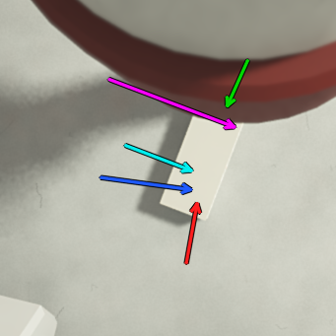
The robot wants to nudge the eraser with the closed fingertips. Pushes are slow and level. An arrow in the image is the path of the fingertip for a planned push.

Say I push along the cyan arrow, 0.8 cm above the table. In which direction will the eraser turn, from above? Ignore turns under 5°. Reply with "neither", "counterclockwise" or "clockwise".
counterclockwise
